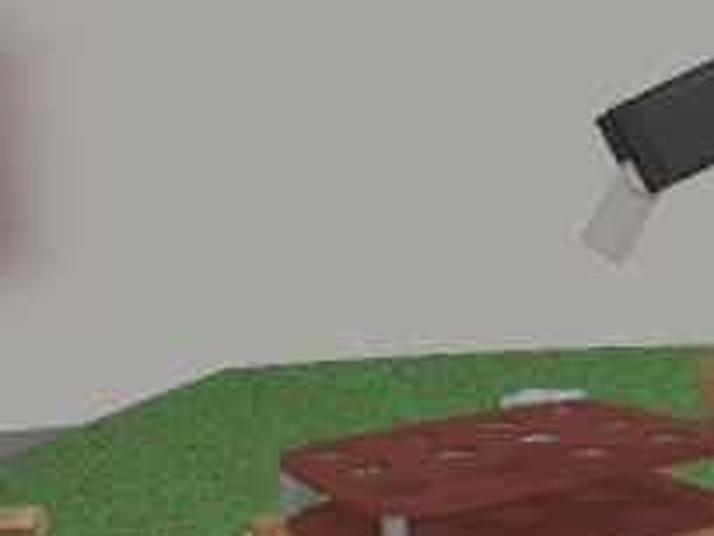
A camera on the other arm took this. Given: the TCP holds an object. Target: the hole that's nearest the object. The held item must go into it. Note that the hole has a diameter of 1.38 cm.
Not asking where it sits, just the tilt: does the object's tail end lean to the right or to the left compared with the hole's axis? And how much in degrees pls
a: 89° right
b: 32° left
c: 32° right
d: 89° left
c
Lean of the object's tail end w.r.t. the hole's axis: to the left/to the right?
right
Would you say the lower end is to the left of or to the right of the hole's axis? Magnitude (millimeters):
left, 0.9 mm
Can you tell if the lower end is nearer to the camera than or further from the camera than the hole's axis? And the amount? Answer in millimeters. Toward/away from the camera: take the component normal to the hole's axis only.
Can't tell exactly from this view: probably between 12.0 mm nearer and 9.0 mm further. I'd look again from closer, or from another side.
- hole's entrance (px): [613, 421]
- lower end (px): [601, 252]
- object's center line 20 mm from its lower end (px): [635, 189]
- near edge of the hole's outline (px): [614, 426]
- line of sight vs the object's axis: 88°
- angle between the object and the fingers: 34°
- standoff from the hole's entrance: 47.7 mm
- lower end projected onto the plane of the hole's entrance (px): [610, 419]
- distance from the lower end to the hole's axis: 3.1 mm
